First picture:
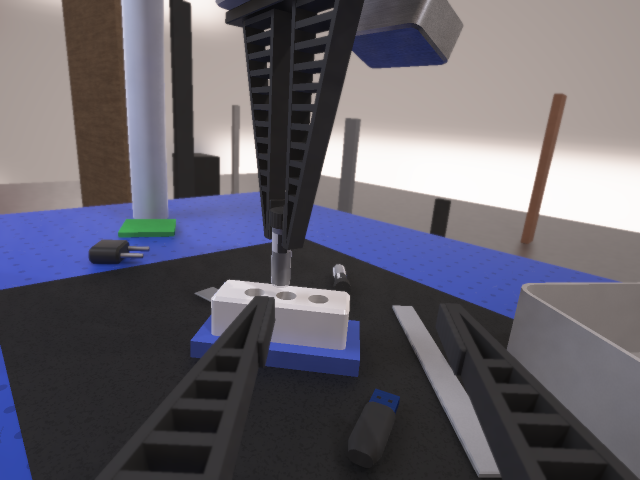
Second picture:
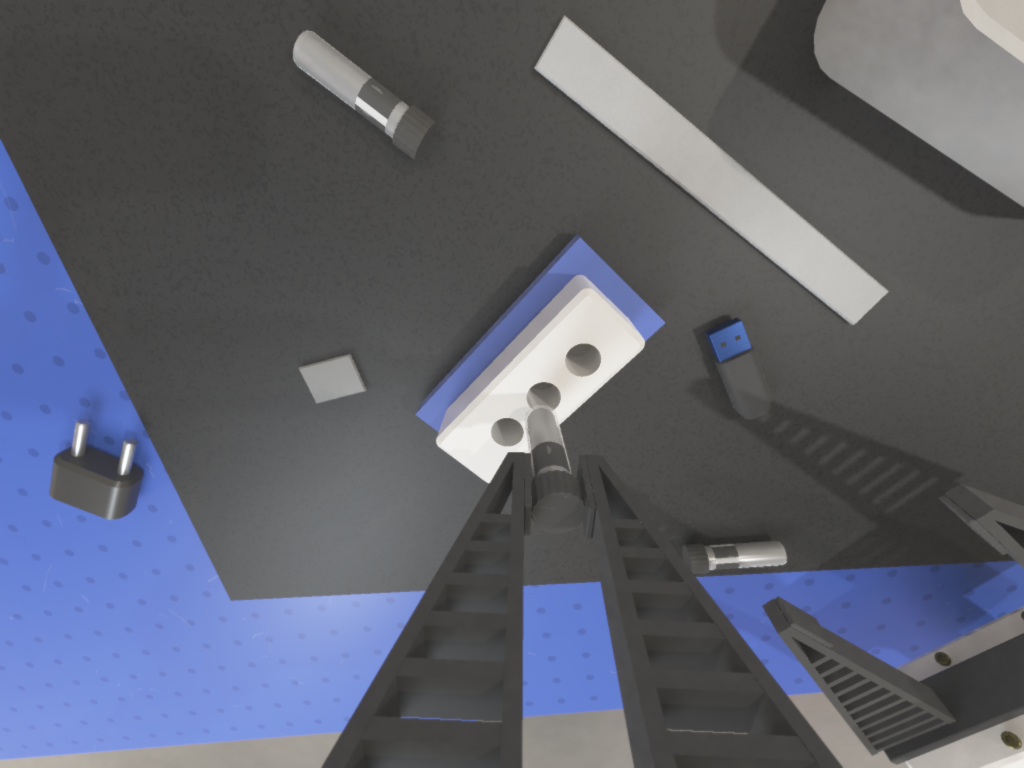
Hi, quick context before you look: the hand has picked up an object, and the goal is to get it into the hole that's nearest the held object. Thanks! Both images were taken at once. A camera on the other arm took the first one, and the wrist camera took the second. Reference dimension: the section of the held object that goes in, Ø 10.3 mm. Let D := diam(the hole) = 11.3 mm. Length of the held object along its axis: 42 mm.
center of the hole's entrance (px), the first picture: (286, 295)
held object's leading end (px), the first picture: (280, 284)
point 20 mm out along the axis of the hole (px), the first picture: (288, 261)
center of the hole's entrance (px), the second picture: (543, 397)
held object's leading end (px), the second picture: (540, 417)
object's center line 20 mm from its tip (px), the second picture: (547, 456)
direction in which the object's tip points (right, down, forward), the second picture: [-0.04, -0.46, 0.88]
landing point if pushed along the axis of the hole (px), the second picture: (539, 407)
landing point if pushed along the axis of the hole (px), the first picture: (280, 296)

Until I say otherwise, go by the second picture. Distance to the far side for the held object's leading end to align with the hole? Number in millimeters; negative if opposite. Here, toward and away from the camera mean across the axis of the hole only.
-3.3

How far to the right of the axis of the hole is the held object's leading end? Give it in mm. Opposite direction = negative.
-1.4

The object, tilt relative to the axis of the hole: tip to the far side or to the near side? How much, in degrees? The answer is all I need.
near side, 4°

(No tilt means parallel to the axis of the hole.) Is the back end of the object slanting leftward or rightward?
It slants rightward.

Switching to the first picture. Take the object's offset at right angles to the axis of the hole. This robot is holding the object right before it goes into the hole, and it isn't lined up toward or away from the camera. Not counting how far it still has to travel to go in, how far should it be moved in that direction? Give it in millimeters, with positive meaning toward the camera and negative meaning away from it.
-0.9 mm
